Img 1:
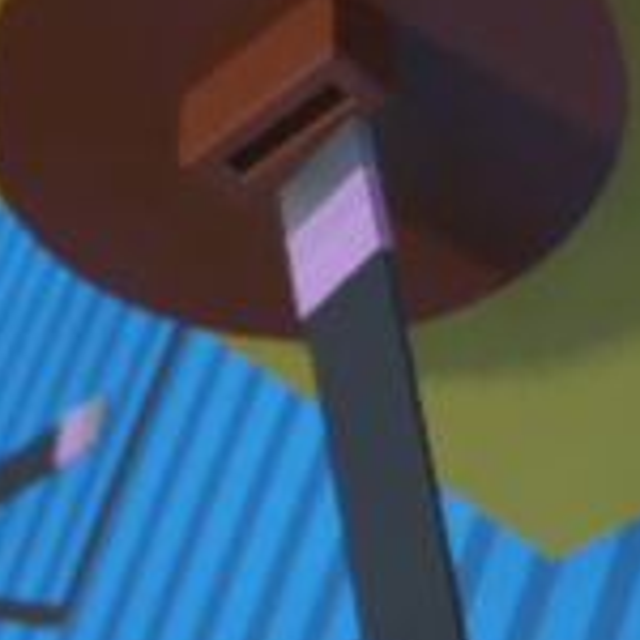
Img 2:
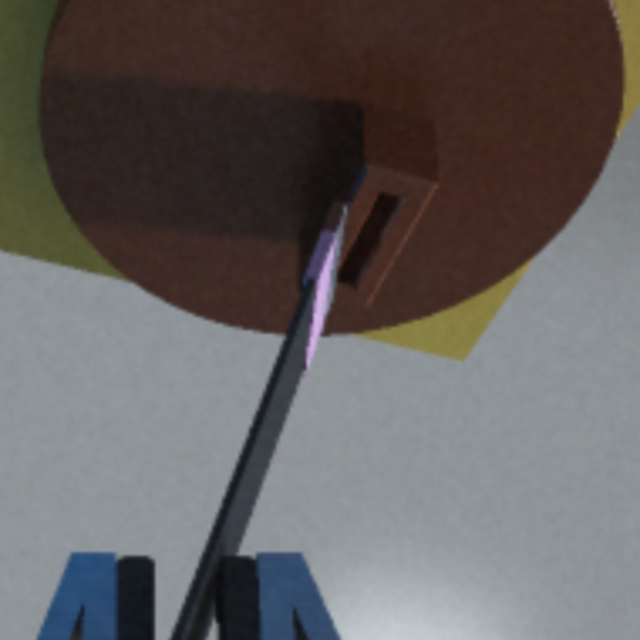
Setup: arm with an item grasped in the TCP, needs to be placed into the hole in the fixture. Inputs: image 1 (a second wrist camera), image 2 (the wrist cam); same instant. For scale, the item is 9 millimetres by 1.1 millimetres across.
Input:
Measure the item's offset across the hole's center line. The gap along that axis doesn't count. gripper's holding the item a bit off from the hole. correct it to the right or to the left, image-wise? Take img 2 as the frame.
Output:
to the right

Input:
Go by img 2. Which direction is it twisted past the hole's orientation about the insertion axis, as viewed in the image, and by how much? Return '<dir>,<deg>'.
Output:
counterclockwise,15

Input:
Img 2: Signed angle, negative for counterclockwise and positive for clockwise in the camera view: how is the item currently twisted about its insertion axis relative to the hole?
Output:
-15°

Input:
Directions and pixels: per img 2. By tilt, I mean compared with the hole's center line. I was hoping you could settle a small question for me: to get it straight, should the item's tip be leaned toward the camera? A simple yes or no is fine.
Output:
Yes

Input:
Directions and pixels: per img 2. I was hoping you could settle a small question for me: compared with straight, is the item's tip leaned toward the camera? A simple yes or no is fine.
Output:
No

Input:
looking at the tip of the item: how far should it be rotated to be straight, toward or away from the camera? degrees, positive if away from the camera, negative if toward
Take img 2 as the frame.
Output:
-9°

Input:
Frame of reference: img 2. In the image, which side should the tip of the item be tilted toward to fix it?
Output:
Left

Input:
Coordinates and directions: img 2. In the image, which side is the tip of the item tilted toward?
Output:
Right
